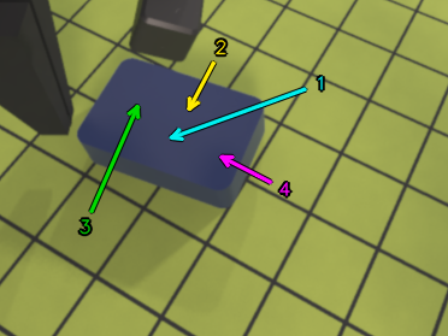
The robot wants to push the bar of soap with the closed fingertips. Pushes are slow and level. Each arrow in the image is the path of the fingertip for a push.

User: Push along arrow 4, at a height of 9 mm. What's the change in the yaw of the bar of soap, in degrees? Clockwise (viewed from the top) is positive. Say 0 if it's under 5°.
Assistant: 0
